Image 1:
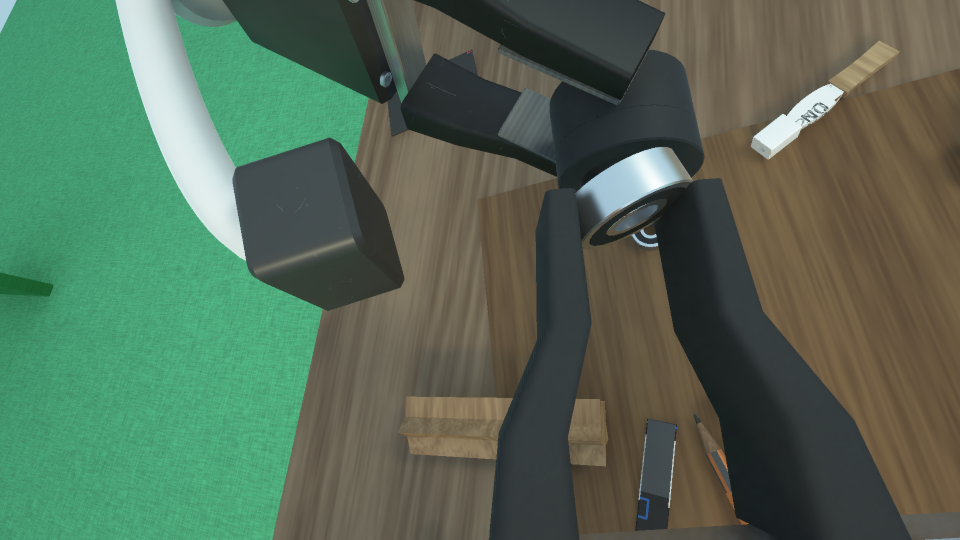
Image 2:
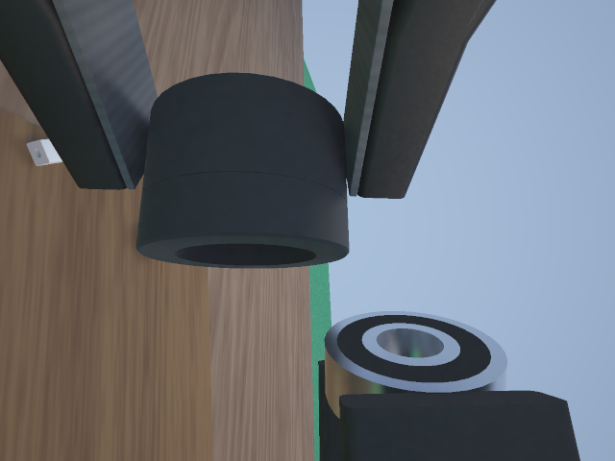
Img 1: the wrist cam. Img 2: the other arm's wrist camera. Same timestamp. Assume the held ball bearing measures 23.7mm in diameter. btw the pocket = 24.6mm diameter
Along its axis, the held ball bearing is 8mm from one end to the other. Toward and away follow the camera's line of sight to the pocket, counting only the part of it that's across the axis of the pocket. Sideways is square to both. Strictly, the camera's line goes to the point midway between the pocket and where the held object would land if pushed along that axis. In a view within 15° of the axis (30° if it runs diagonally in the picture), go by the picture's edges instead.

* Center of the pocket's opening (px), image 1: (628, 177)
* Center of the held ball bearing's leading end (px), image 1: (617, 186)
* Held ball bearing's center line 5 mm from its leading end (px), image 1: (629, 207)
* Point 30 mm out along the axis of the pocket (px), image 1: (647, 290)
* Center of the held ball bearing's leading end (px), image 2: (409, 341)
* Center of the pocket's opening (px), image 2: (247, 256)
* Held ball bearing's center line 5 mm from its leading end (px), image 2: (408, 375)
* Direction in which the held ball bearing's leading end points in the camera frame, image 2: [-0.02, -0.99, -0.12]
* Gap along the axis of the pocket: 0.0138 m
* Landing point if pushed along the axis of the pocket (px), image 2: (401, 244)
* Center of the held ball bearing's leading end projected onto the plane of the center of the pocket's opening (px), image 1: (607, 126)
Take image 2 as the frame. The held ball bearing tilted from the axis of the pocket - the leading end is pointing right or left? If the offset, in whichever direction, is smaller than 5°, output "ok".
ok
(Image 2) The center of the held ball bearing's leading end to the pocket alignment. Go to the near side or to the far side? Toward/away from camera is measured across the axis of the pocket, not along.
Far side
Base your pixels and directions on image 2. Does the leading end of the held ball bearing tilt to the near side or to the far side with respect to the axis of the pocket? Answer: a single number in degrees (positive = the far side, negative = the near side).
-21
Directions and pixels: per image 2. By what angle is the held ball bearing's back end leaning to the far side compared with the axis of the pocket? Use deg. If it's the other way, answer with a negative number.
+21
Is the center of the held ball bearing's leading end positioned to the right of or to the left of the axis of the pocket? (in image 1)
Left
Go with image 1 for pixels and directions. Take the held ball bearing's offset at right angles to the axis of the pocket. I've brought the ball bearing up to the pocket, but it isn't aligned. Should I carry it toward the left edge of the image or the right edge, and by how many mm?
The right edge, 2.7 mm
